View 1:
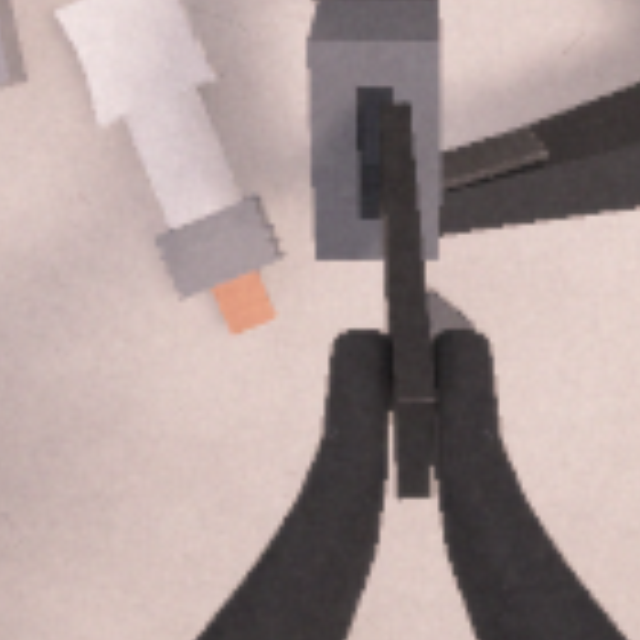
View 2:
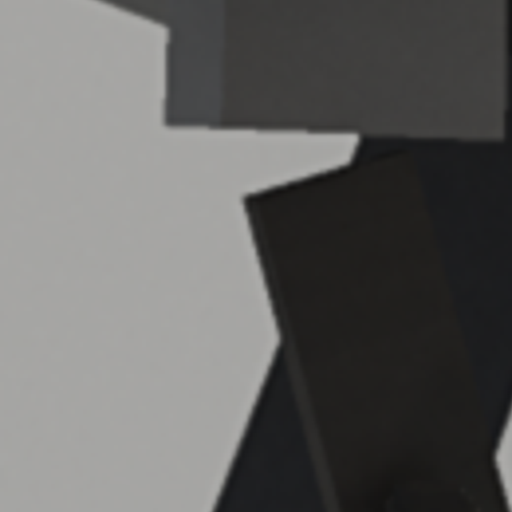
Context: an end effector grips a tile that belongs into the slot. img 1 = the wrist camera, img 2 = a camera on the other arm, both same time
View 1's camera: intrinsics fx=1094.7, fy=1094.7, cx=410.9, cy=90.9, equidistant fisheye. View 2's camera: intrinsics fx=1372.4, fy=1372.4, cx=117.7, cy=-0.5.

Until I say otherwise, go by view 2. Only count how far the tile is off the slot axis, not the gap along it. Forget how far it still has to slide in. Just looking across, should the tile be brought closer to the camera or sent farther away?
farther away

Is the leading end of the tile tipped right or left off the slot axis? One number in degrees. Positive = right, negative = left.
-17

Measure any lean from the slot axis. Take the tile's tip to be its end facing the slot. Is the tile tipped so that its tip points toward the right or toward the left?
Its tip points toward the left.

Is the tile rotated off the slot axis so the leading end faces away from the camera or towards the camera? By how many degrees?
towards, 5°

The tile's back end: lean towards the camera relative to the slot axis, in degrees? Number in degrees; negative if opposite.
-5
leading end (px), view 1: [394, 157]
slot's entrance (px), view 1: [375, 155]
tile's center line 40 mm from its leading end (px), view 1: [412, 412]
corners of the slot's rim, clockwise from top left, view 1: [356, 86], [392, 86], [393, 220], [359, 220]
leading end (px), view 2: [326, 172]
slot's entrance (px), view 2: [329, 133]
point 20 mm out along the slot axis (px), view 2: [325, 320]
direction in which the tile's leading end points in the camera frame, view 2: [-0.26, -0.96, 0.05]
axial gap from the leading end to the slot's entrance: 4.1 mm
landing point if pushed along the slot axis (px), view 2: [327, 133]
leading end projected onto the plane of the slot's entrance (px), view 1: [394, 144]
